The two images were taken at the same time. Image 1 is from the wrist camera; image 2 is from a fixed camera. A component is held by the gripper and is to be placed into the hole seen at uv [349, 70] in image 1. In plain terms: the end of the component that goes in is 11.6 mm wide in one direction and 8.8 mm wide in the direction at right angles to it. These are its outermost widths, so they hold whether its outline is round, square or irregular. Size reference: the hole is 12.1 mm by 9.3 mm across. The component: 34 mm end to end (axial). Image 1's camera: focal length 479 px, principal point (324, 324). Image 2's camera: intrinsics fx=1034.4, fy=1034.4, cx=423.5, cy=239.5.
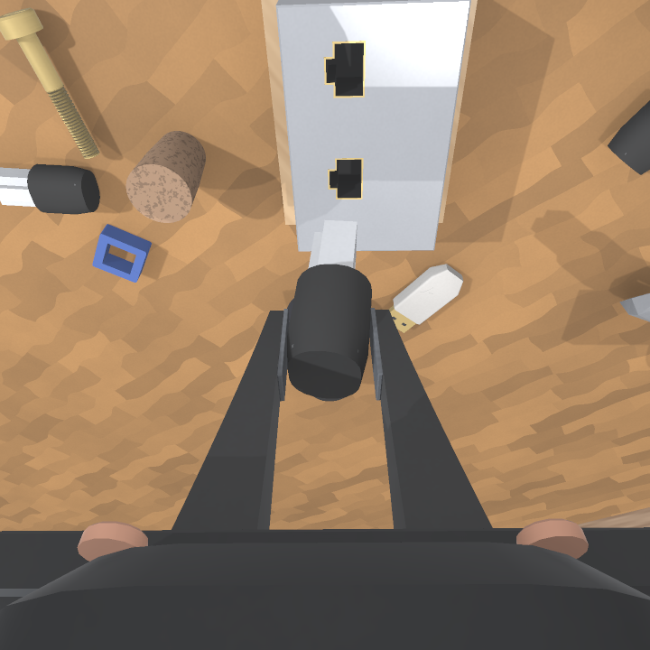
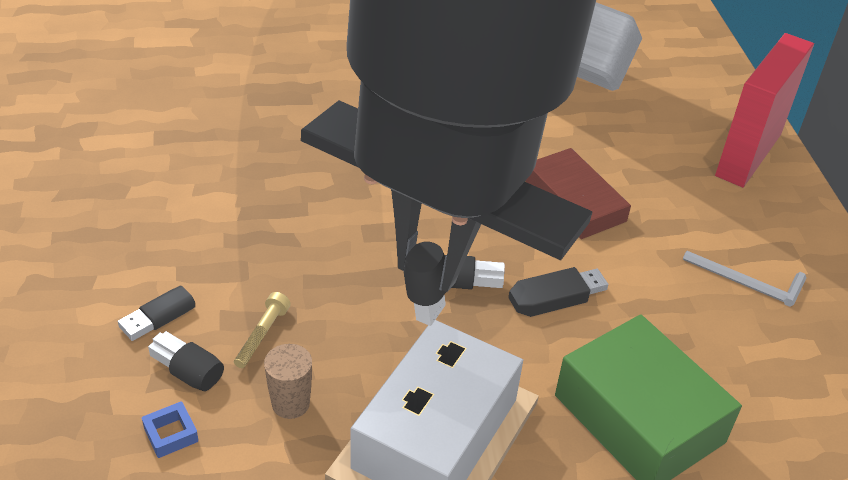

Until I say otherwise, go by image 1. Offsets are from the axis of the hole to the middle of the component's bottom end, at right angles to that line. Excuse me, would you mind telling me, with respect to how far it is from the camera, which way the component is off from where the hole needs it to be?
Too far from the camera
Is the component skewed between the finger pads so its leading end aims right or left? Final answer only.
Right
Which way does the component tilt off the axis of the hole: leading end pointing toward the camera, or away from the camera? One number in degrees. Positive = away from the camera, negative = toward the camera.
-8
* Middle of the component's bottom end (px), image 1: (340, 241)
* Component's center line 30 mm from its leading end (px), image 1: (326, 357)
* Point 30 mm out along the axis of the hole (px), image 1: (349, 116)
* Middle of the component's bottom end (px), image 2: (431, 312)
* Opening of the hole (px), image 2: (451, 354)
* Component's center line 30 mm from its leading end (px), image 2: (425, 263)
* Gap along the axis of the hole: 44.9 mm
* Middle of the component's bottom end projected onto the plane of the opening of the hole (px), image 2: (425, 384)
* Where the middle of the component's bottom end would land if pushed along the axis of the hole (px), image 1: (342, 149)
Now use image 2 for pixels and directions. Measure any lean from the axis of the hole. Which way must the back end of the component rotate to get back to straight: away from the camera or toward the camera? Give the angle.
Away from the camera, 5°
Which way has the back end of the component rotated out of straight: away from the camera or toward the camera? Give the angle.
Toward the camera, 5°
